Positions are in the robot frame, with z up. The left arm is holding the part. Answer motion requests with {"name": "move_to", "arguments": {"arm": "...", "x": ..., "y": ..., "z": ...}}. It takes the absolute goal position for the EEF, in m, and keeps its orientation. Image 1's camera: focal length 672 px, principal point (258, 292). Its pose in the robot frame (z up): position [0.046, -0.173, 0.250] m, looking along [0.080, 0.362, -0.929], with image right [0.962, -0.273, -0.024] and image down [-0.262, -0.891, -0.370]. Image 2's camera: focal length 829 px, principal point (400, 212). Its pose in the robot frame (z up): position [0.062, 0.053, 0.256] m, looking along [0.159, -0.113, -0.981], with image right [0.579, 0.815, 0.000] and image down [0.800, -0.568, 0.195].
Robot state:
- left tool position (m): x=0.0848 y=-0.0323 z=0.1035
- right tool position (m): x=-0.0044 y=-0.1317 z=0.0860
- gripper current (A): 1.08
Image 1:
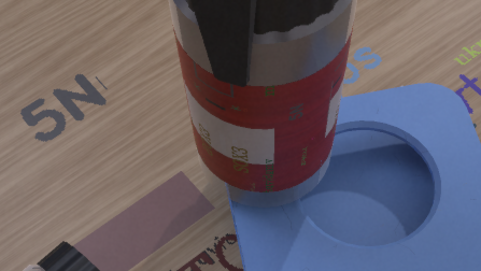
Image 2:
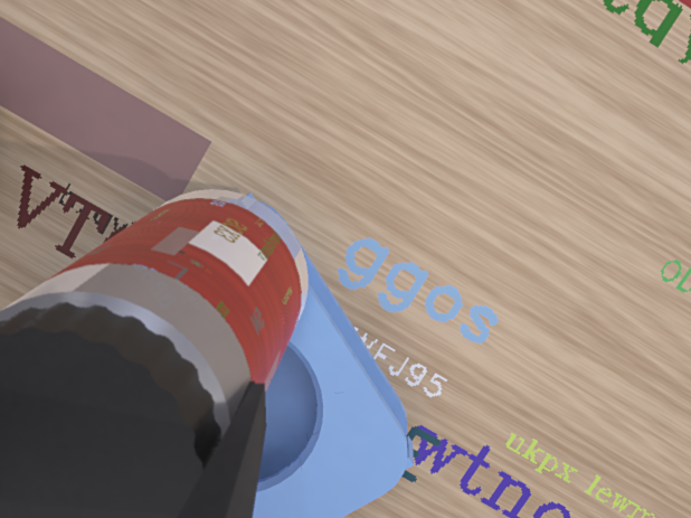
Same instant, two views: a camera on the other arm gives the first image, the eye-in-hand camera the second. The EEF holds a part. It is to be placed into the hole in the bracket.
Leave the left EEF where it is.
{"name": "move_to", "arguments": {"arm": "left", "x": 0.0848, "y": -0.0323, "z": 0.1035}}
